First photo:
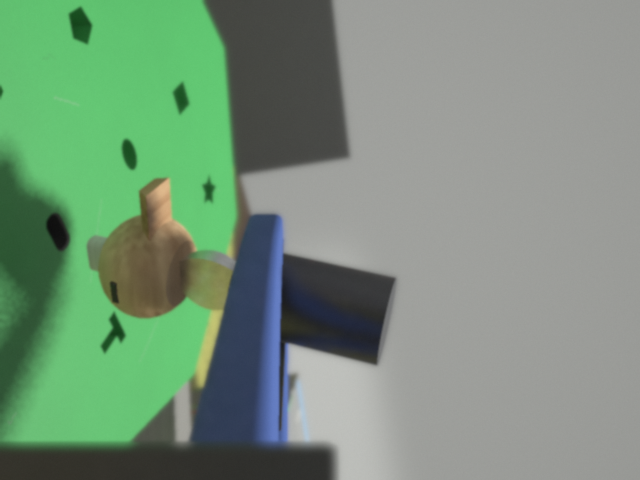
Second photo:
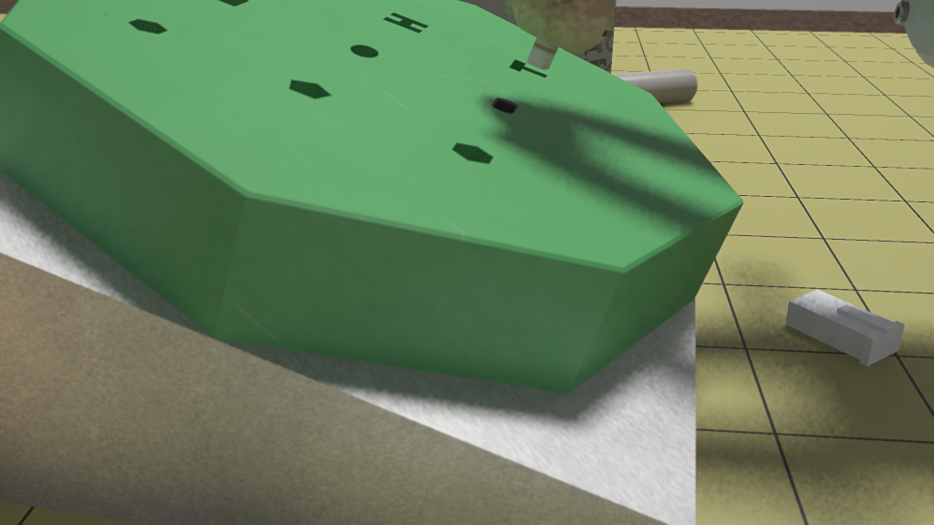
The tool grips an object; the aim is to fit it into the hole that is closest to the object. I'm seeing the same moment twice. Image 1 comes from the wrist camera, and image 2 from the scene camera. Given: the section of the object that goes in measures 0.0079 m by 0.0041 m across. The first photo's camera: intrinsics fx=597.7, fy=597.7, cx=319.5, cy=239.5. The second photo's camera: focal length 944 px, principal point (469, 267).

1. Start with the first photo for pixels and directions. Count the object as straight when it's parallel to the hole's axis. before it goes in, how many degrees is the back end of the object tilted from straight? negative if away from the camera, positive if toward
-4°
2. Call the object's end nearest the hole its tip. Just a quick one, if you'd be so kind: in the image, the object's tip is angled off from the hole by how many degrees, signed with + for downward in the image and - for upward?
-9°
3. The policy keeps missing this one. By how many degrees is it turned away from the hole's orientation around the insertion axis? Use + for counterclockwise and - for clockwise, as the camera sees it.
-10°
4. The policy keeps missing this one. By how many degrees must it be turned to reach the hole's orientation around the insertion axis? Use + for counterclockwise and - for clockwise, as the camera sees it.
10°
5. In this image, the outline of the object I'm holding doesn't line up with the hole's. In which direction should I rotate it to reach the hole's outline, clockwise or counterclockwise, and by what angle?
Counterclockwise, 10°.
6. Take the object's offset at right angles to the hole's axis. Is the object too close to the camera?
Yes.
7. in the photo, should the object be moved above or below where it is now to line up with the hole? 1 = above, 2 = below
1
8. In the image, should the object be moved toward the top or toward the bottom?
Top
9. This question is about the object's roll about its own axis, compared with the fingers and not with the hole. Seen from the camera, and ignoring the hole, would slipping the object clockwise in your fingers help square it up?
No
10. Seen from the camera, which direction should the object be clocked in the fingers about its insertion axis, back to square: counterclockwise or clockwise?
counterclockwise
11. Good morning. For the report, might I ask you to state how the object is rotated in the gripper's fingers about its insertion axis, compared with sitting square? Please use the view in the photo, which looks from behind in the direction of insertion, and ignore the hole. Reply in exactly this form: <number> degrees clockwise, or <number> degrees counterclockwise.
15 degrees clockwise
